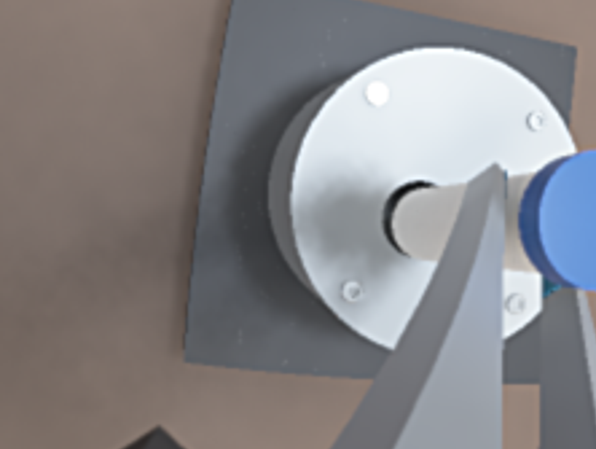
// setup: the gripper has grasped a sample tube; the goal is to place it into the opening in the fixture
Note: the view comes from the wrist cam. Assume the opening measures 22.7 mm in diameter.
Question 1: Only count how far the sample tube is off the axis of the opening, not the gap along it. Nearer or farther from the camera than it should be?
farther

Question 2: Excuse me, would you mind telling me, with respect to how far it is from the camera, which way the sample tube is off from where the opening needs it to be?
Too far from the camera
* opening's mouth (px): (419, 219)

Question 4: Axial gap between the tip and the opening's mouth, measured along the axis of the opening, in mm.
Can't tell exactly from this far: probably 0 to 14 mm. A closer look would settle it.
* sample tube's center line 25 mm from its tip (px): (457, 224)
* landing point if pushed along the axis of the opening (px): (424, 224)

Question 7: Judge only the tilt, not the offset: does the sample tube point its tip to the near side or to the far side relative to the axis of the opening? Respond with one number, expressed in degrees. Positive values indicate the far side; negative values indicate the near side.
0

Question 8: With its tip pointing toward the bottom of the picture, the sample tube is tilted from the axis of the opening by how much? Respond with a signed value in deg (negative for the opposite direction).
4

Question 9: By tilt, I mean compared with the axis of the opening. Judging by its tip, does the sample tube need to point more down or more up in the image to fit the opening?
up
